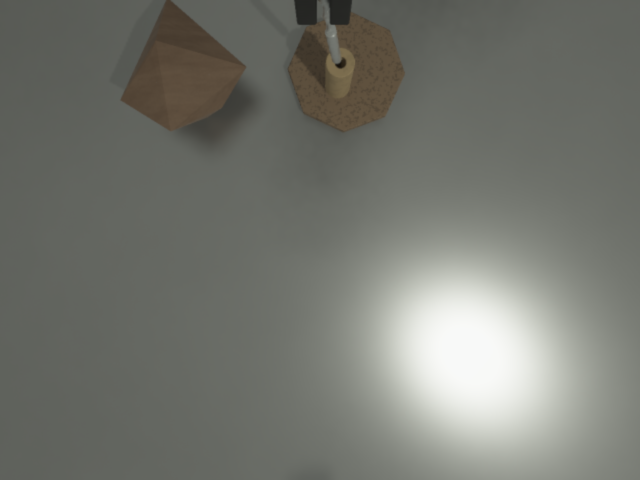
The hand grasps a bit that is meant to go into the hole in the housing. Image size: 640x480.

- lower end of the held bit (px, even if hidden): (336, 59)
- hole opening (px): (340, 62)
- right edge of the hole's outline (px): (346, 62)
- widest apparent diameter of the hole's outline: 12 px
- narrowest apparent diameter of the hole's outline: 12 px
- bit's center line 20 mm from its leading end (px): (332, 38)
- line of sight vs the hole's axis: 20°
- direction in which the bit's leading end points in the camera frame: [0.12, 0.00, 0.99]
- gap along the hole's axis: 9.7 mm
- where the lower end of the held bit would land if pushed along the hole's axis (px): (335, 66)
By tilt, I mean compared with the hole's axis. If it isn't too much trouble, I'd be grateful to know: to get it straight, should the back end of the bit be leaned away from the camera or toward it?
Toward
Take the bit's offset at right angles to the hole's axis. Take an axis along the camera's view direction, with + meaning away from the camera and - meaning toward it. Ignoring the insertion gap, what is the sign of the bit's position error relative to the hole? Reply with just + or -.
-
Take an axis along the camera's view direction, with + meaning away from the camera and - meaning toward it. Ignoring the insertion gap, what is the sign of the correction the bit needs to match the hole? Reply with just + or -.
+
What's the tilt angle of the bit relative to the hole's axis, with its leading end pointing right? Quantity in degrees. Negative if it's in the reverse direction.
+7
